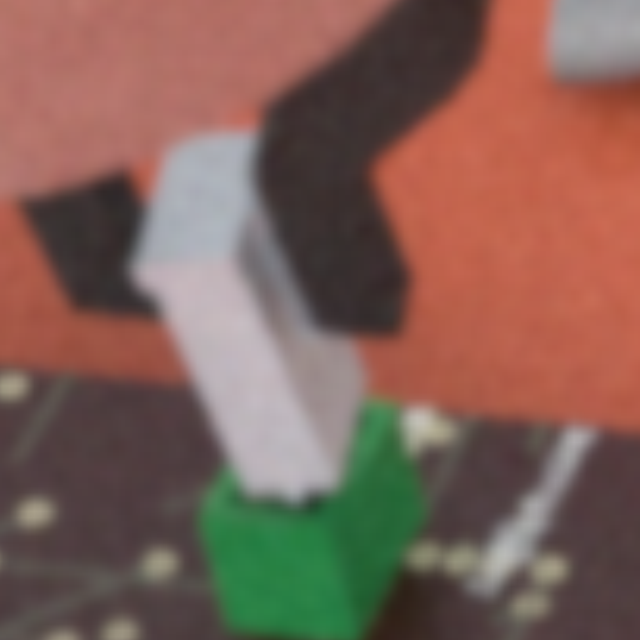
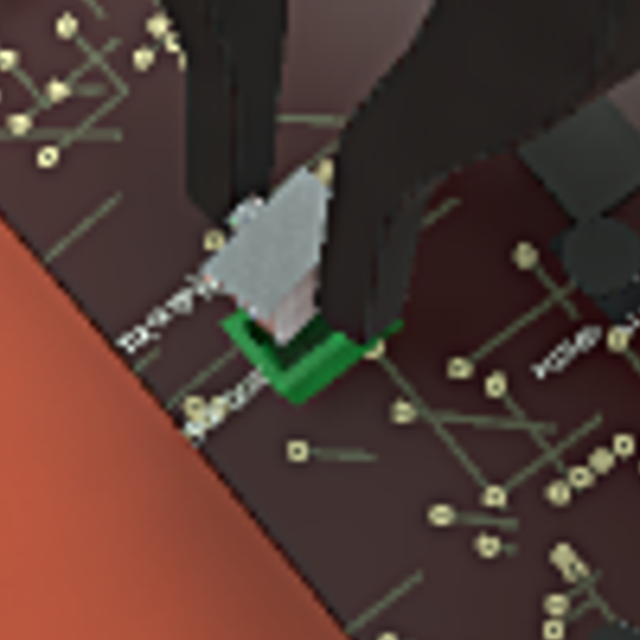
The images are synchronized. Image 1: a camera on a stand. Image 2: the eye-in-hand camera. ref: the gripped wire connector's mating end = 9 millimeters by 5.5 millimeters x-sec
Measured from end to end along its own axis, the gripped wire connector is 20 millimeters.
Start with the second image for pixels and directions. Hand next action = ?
Swing the gripped wire connector's tail end 8° to the left, pivoting on its tip. Turn it 8° clockwise, as seen from its tail end. Move the gripped wire connector 2.3 mm toward the bottom of the picture. Then slide it straight in.
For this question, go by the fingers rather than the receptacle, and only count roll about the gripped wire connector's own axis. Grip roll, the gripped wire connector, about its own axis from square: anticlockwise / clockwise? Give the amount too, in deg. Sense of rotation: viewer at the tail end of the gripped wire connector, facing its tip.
Anticlockwise, 1°
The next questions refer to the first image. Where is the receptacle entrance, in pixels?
(300, 458)
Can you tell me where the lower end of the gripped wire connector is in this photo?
(309, 439)
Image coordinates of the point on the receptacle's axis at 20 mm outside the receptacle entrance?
(233, 192)
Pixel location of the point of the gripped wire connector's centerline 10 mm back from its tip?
(255, 317)
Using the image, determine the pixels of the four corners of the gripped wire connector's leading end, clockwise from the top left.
(280, 388), (368, 380), (338, 491), (249, 498)
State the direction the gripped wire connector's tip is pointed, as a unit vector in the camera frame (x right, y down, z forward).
[0.22, 0.68, 0.70]
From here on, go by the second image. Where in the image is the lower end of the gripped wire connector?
(297, 285)
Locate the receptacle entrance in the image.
(303, 316)
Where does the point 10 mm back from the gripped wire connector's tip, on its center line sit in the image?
(290, 264)
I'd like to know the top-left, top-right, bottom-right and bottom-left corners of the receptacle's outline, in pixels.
(240, 325), (325, 258), (367, 307), (282, 375)
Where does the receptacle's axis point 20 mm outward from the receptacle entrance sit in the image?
(251, 276)
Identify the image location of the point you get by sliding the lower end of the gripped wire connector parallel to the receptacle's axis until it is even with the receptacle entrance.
(304, 290)
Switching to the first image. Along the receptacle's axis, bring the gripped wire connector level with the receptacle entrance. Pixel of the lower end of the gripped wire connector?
(319, 477)
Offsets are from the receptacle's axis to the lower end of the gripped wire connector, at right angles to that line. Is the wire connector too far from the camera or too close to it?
Too close to the camera, by 2.1 mm.
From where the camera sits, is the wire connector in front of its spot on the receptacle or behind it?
in front
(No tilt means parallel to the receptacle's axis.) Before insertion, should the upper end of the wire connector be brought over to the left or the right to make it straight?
right
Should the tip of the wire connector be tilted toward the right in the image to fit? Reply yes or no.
no
